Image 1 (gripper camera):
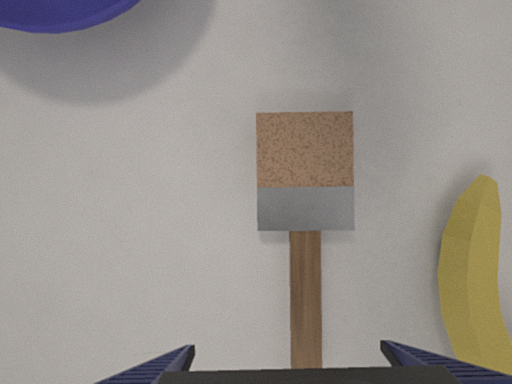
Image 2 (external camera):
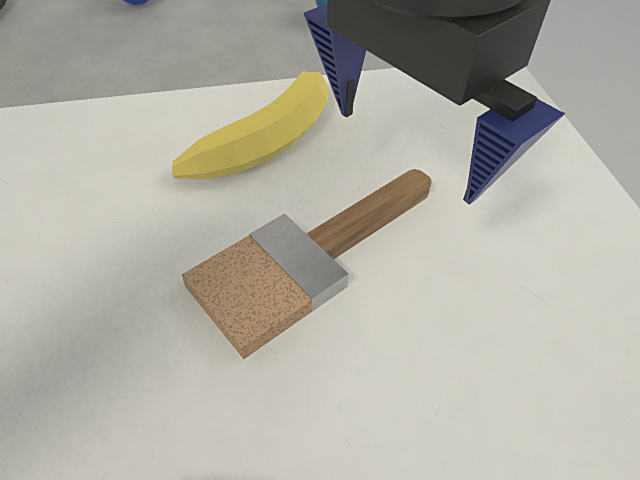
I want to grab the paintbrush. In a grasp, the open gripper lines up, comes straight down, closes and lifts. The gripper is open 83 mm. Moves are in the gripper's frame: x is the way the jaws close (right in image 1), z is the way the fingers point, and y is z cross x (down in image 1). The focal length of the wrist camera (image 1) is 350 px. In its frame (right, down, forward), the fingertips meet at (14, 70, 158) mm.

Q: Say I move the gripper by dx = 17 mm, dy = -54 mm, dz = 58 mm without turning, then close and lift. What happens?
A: It's held firmly, and lifts cleanly.

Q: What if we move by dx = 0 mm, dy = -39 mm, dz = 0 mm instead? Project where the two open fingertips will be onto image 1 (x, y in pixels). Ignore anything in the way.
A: (192, 263) and (377, 258)

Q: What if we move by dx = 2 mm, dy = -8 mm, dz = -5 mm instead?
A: (196, 336) and (387, 331)
